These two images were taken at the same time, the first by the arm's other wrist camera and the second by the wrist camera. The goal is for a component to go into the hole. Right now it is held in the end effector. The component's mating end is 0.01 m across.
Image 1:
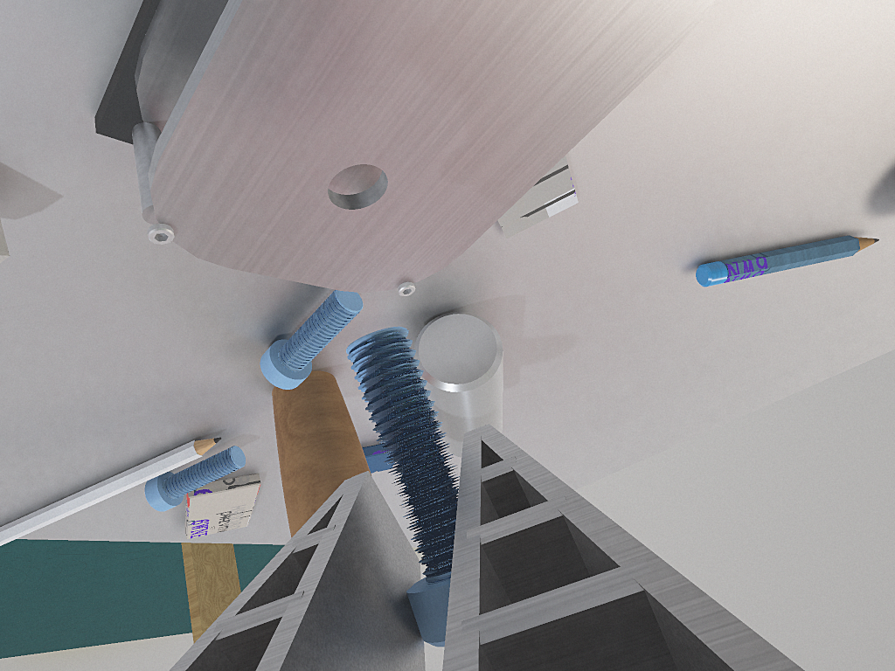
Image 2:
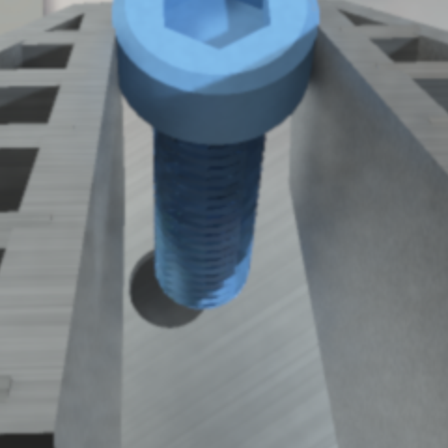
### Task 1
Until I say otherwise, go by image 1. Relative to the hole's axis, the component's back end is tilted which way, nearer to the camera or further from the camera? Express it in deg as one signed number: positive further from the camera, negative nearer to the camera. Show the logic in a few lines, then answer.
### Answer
If it were straight, the component would be seen about 61° from end-on
It's seen about 76° from end-on
Its back end leans 76 - 61 = 15° further from the camera, so its tip points nearer to the camera
Answer: +15

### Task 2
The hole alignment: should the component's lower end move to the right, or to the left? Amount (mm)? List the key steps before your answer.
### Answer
Tip at [376, 339], hole at [358, 187]
Gap along the axis ≈ 32.5 mm
Pushed straight in, it lands at [326, 181]
Its miss has a component of 28.1 px to the left
Scale that way ≈ 5.73 px/mm
Offset = 28.1 / 5.73 = 4.9 mm
Answer: right, 4.9 mm

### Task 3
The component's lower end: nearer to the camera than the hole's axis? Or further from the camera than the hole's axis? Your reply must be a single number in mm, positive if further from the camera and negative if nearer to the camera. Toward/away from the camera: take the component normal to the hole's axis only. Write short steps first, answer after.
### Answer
Tip at [376, 339], hole at [358, 187]
Gap along the axis ≈ 32.5 mm
Pushed straight in, it lands at [326, 181]
Its miss has a component of 15.1 px nearer to the camera
Scale that way ≈ 4.09 px/mm
Offset = 15.1 / 4.09 = 3.7 mm
Answer: -3.7
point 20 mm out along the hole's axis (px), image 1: [388, 276]
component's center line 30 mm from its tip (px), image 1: [447, 536]
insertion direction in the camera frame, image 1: [-0.31, -0.84, 0.45]
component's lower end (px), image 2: [201, 268]
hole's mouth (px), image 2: [169, 286]
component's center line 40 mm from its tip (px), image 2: [214, 19]
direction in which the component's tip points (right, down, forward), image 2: [0.00, 0.59, 0.81]
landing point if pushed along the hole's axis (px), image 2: [200, 321]
